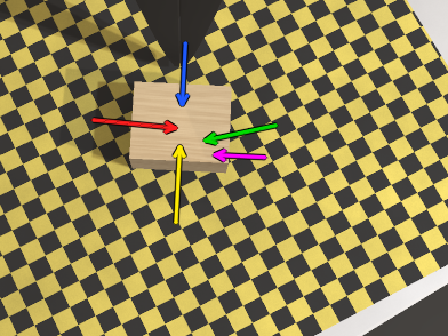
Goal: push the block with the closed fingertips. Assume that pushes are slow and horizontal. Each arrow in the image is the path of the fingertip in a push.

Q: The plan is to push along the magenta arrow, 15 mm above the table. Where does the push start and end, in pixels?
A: From (264, 157) to (215, 154)

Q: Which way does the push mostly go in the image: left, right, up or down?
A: left

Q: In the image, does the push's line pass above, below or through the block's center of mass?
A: Below it

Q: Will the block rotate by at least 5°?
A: Yes.
